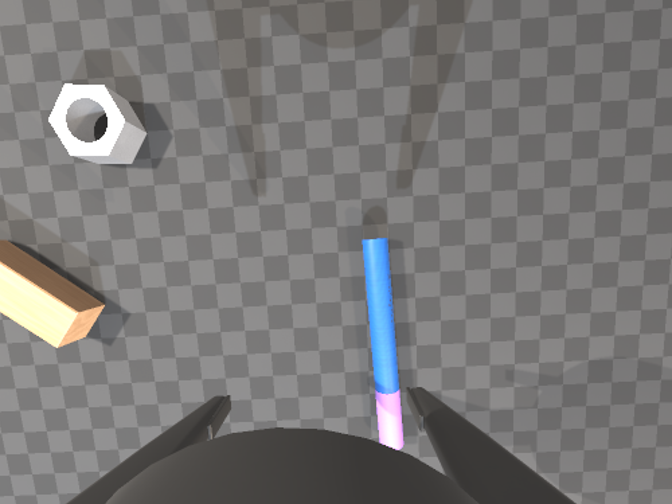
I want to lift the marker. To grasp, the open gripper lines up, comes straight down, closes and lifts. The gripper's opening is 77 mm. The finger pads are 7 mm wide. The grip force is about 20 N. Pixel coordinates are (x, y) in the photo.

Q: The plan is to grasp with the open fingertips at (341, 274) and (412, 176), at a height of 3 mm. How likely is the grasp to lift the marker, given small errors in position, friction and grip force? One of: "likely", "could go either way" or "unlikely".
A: unlikely
